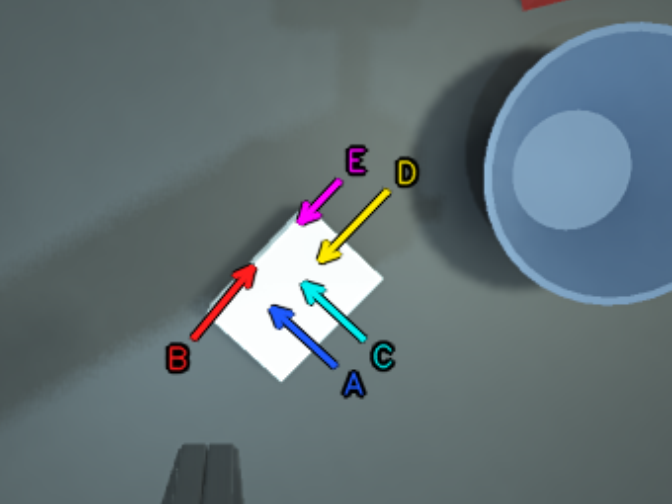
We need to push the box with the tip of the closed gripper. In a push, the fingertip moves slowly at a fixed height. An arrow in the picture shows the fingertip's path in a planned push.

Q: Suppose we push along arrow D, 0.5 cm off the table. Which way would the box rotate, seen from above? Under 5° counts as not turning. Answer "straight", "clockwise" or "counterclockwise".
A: straight
